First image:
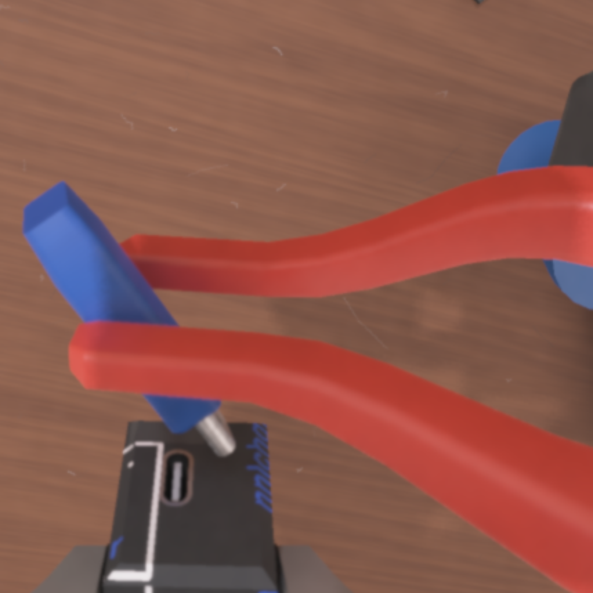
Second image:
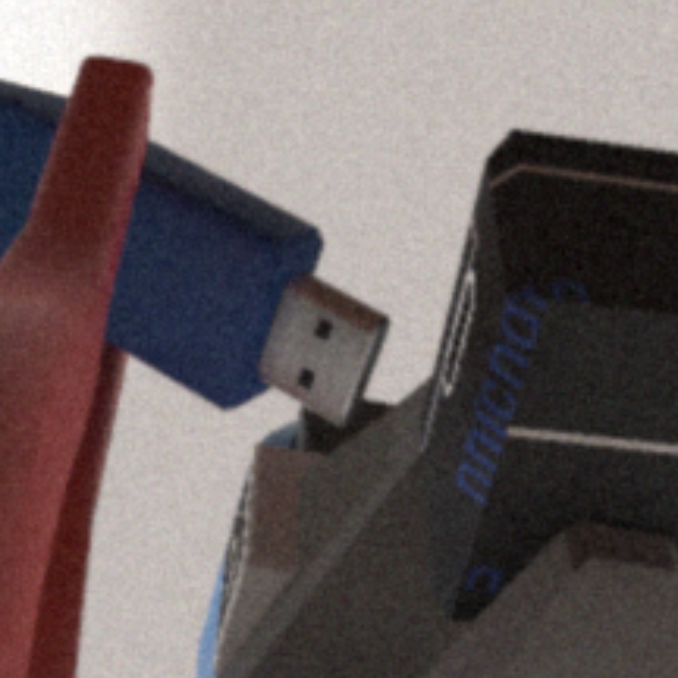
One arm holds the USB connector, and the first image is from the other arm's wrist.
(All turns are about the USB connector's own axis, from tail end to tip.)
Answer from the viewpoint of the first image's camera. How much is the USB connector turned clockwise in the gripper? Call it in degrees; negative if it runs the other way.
-20
